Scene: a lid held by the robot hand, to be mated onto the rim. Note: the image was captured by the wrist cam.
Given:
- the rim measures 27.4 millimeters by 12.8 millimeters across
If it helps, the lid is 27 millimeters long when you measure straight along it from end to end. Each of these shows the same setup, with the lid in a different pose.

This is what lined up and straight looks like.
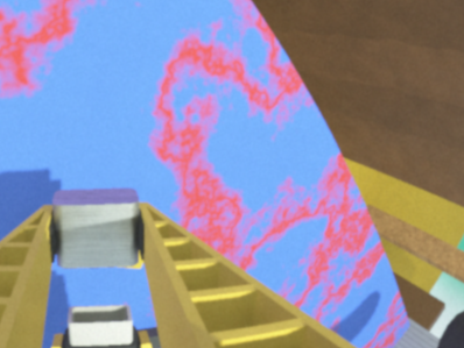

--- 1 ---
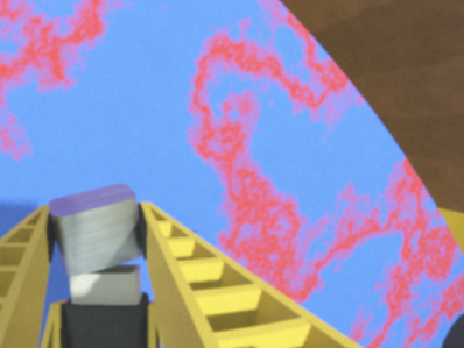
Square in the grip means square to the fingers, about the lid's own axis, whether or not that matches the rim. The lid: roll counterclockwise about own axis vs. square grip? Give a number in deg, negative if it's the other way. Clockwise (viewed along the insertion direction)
15
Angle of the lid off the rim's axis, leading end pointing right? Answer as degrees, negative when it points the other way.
5
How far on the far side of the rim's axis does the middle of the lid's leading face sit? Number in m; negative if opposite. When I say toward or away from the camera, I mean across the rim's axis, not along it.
0.0027
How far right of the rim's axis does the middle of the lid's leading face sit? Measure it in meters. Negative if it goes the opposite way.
-0.0010
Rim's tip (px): [104, 269]

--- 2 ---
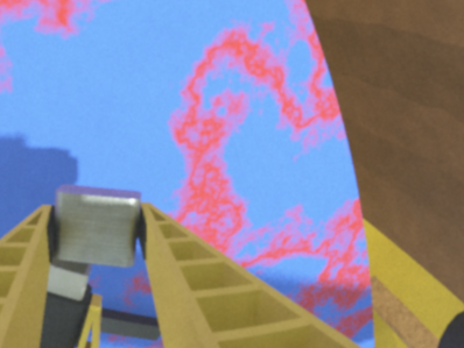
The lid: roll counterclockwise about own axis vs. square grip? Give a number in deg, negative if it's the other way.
-8
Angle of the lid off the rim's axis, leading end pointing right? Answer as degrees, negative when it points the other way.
10
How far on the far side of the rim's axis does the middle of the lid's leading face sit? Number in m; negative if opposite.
-0.0047
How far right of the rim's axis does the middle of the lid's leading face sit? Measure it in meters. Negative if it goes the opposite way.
0.0136
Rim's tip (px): [59, 259]

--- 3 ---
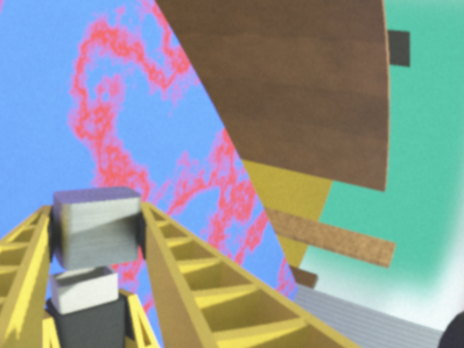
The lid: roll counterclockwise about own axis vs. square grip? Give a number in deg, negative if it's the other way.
19
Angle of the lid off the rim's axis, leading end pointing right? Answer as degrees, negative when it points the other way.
-4
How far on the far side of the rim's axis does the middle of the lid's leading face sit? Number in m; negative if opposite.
-0.0063
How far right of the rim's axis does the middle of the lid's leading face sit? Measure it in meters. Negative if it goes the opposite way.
0.0060
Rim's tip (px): [82, 274]
